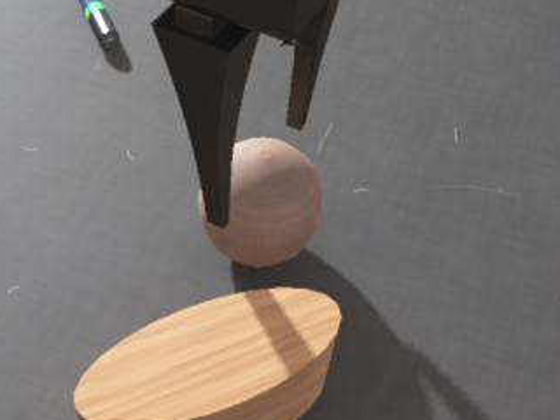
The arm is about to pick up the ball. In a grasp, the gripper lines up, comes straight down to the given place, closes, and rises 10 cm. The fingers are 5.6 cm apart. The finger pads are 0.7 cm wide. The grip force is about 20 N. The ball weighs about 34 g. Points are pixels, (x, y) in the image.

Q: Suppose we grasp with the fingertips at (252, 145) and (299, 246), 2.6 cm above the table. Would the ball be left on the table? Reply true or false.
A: false
